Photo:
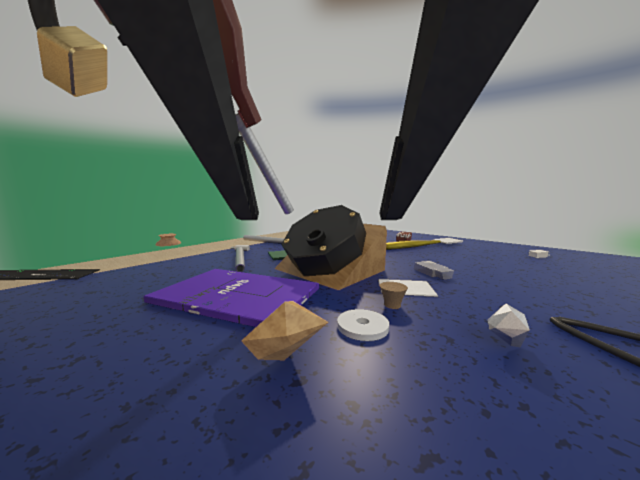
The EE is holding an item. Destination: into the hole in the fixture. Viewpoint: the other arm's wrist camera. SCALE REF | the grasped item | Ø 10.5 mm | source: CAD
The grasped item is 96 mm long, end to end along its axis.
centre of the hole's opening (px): (314, 234)
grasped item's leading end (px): (289, 211)
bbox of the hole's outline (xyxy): [308, 229, 320, 238]
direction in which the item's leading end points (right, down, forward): [0.38, 0.75, 0.54]
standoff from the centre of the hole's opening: 32.2 mm
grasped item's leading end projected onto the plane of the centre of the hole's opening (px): (302, 236)
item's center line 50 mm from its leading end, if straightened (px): (265, 166)
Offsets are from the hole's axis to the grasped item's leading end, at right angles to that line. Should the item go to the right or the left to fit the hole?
It should go to the right.
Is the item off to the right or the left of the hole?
It's off to the left.
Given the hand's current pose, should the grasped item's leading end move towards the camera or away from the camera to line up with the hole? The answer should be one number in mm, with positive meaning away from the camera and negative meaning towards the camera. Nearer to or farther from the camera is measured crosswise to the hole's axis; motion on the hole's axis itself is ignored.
-7.7
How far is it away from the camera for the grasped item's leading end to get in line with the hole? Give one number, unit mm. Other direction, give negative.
-7.7
